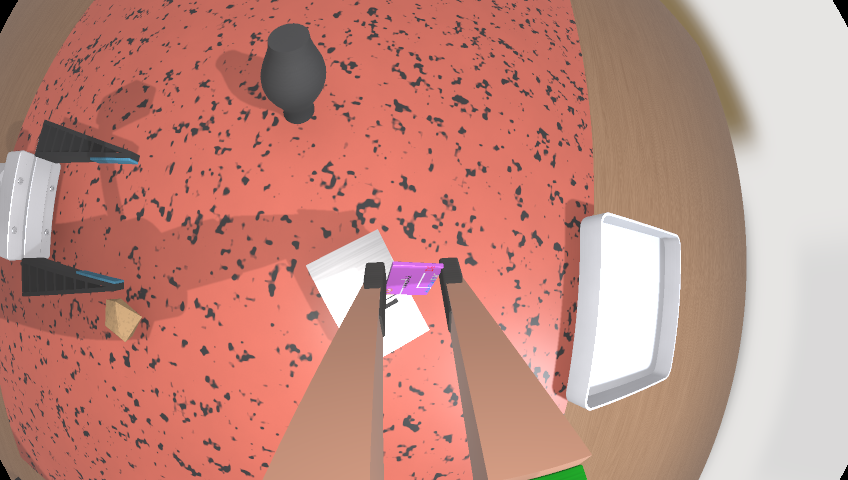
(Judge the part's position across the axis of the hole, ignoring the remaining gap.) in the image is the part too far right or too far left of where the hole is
too far right
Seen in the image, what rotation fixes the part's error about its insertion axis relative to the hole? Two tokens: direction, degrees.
anticlockwise 30
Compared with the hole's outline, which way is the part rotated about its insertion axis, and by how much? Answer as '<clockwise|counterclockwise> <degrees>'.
clockwise 30
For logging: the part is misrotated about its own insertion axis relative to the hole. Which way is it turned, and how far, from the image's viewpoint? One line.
clockwise 30 degrees
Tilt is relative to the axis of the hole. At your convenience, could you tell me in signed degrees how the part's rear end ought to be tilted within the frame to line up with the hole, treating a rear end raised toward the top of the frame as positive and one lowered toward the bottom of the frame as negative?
-29°
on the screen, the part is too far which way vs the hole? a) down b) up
b
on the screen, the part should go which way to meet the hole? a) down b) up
a
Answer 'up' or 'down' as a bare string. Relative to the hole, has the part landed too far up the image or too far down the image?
up
